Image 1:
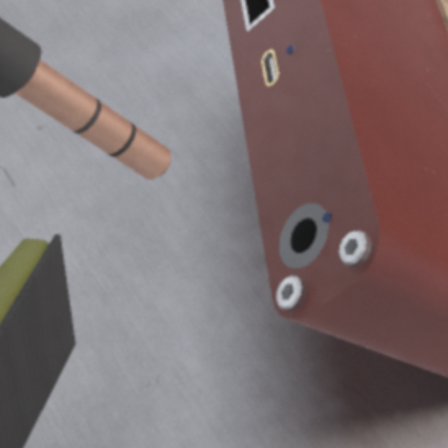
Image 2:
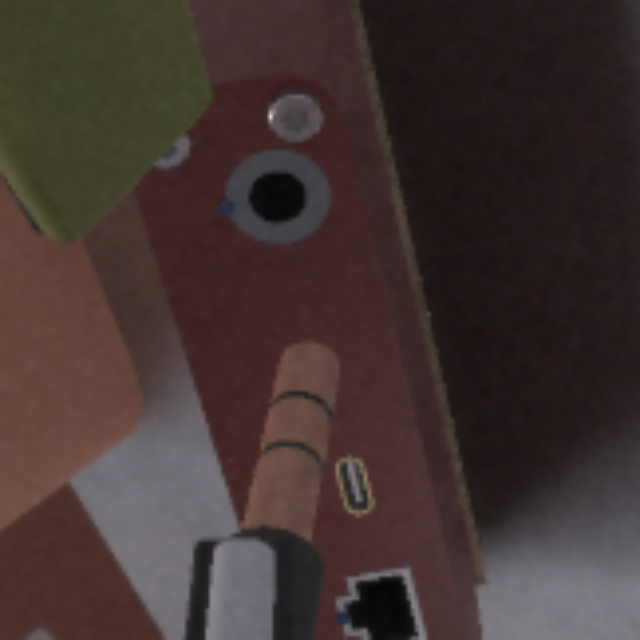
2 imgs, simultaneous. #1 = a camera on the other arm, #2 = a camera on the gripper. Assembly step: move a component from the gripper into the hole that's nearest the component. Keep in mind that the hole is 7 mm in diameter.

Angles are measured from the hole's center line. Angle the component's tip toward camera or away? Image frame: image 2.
away
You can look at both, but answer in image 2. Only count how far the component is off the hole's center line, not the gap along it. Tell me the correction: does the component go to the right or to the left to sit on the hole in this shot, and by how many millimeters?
To the left, 4 millimeters
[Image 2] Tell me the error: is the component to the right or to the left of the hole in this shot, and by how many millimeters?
To the right, 4 millimeters
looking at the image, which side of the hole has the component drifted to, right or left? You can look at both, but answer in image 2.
right
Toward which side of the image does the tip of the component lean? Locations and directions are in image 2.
Right
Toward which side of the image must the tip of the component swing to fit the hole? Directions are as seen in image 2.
Left
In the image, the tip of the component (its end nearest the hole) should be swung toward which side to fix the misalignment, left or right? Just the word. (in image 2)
left
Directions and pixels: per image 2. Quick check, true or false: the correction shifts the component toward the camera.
True
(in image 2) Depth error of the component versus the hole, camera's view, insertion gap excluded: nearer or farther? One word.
farther
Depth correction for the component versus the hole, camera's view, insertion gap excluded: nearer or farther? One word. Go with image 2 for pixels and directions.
nearer
